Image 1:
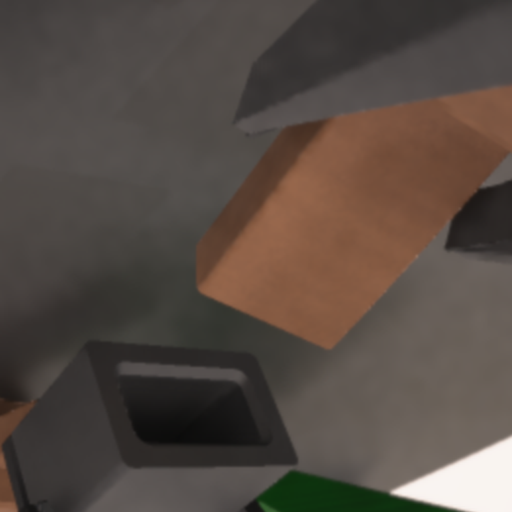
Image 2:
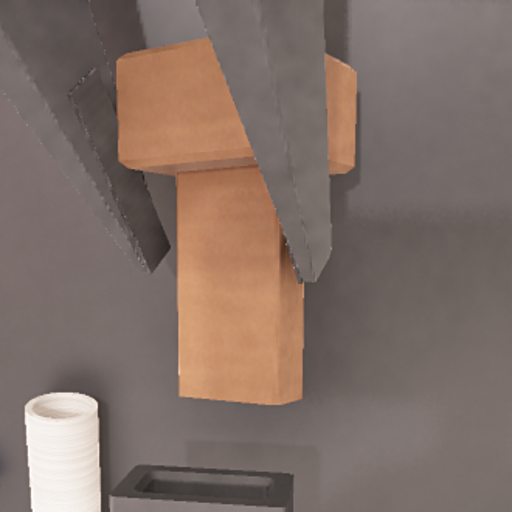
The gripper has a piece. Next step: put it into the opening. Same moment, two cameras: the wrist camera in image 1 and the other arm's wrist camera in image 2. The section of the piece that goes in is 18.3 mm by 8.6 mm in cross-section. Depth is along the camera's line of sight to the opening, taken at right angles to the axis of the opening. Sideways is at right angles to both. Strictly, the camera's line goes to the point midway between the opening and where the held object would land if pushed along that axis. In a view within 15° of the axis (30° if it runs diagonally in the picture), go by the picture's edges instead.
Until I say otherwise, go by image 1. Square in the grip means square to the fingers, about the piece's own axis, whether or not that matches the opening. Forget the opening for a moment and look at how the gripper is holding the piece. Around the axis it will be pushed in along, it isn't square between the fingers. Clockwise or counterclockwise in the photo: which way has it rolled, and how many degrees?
clockwise, 2 degrees

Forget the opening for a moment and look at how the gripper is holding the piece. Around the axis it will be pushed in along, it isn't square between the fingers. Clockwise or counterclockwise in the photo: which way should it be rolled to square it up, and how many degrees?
counterclockwise, 2 degrees

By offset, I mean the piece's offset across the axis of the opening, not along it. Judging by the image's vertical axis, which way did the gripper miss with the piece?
Up

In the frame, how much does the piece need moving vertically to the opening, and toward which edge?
3 mm, toward the bottom edge

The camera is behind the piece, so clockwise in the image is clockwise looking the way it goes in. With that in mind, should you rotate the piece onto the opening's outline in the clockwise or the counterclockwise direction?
Rotate it in the counterclockwise direction.

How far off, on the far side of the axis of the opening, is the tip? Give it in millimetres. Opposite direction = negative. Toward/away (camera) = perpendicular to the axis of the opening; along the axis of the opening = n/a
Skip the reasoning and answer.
7

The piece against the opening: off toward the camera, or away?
away

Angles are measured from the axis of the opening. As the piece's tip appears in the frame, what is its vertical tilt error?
Tip tilted down
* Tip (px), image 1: (265, 296)
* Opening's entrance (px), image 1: (196, 405)
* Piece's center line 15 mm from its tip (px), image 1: (341, 205)
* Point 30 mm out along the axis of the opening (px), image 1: (362, 240)
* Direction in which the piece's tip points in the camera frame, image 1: [-0.43, 0.63, 0.65]
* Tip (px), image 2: (239, 397)
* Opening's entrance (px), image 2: (205, 484)
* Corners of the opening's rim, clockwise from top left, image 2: (153, 472), (269, 479), (262, 497), (138, 489)
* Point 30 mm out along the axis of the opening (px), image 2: (206, 286)
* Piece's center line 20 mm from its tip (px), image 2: (239, 267)
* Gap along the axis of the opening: 12 mm
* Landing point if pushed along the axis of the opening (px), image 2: (238, 472)
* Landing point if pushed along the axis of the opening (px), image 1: (205, 358)

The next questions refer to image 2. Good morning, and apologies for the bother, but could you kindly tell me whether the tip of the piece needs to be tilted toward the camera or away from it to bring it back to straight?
Away

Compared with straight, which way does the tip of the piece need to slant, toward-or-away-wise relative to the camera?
Away from the camera
